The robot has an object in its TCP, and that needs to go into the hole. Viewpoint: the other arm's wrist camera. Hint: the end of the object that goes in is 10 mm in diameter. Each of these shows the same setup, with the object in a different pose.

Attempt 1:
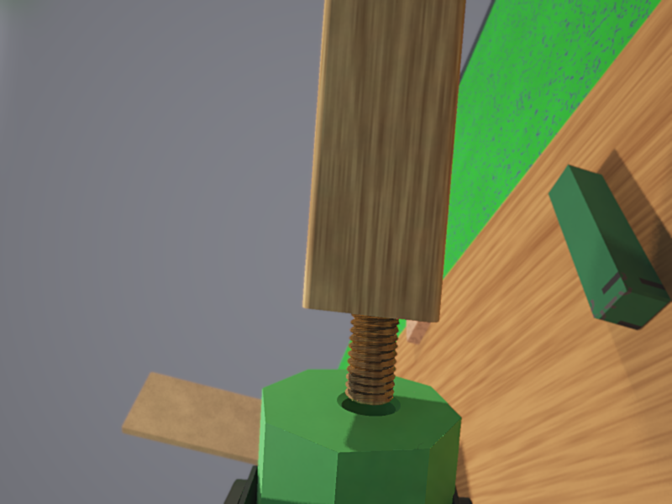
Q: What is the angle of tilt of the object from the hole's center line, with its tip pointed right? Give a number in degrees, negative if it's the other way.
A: 0
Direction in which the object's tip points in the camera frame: [-0.07, 0.99, 0.10]

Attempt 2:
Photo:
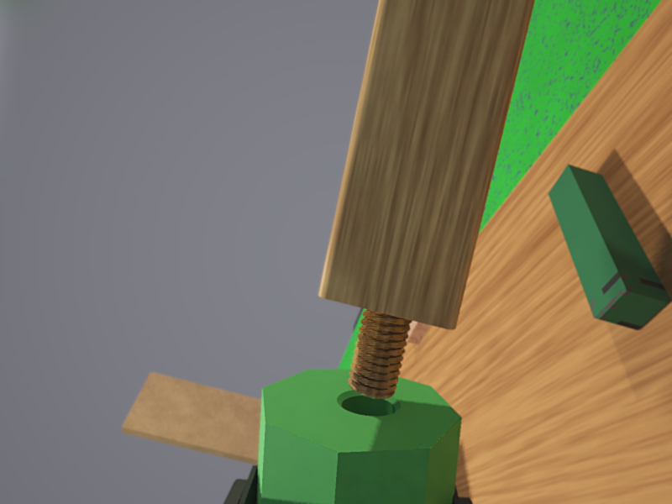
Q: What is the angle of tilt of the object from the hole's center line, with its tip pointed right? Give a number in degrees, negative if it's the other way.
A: -8
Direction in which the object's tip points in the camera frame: [-0.19, 0.96, 0.18]

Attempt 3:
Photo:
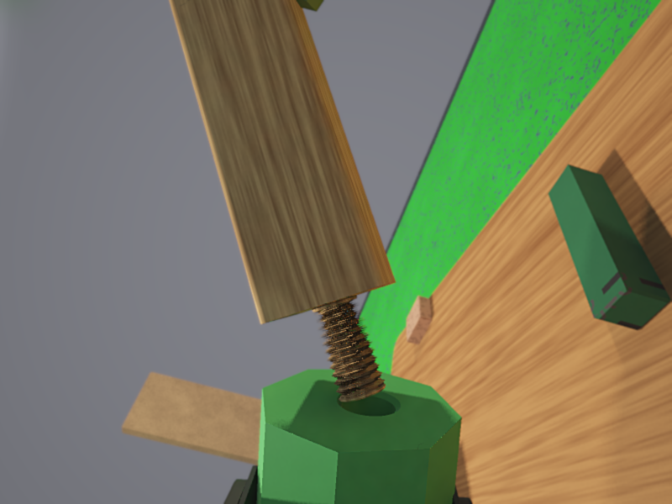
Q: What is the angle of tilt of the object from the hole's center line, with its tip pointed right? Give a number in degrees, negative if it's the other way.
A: 22
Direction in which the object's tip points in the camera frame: [0.30, 0.95, -0.11]

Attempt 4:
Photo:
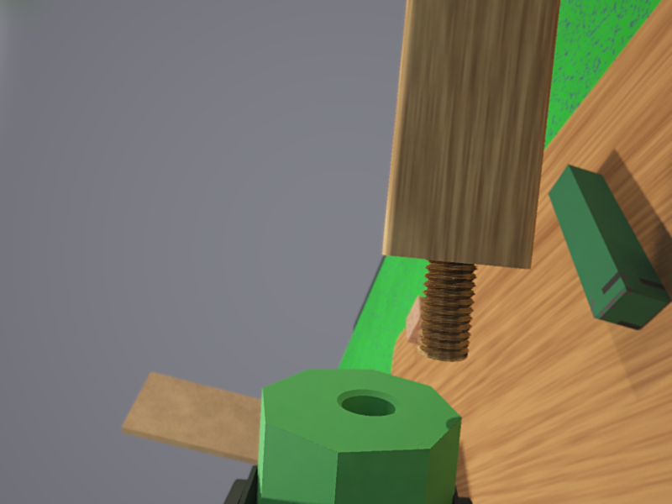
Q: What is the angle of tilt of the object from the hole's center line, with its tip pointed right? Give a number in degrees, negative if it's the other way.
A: -1
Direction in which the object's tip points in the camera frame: [-0.08, 0.99, 0.11]

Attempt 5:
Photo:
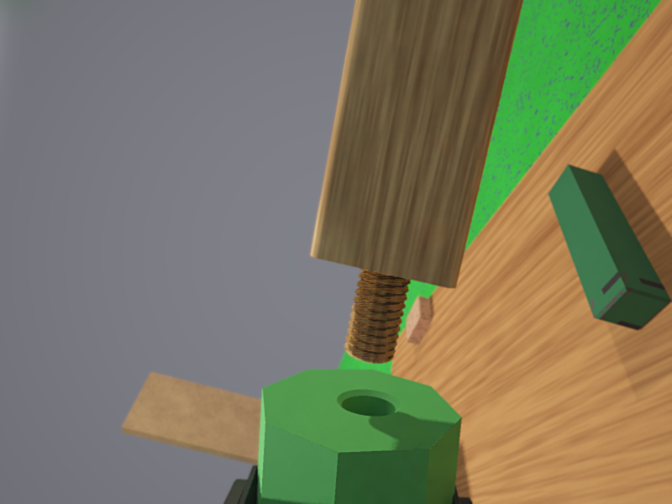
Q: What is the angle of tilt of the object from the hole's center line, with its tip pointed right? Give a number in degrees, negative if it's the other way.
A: -7
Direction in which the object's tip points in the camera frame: [-0.18, 0.96, 0.23]

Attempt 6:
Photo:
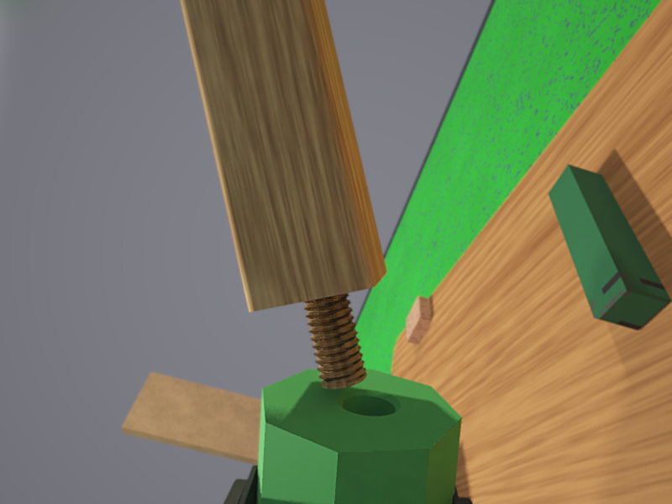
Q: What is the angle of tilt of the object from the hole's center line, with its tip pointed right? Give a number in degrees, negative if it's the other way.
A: 17
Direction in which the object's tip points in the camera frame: [0.22, 0.98, 0.04]

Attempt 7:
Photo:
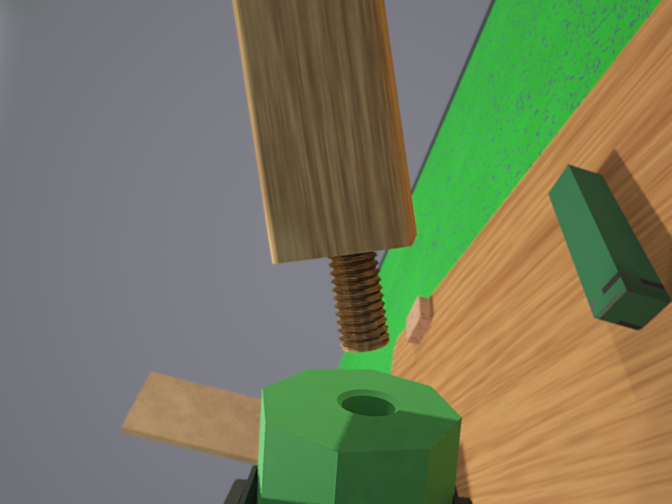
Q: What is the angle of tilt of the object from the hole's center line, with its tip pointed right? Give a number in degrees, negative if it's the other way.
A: 12
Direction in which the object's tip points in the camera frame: [0.15, 0.98, 0.10]

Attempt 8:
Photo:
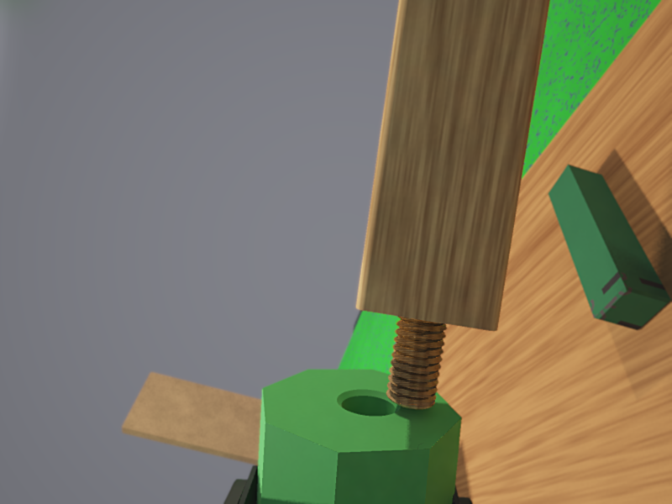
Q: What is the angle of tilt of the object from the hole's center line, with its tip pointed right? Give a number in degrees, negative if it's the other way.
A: -3
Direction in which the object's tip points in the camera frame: [-0.12, 0.98, 0.13]
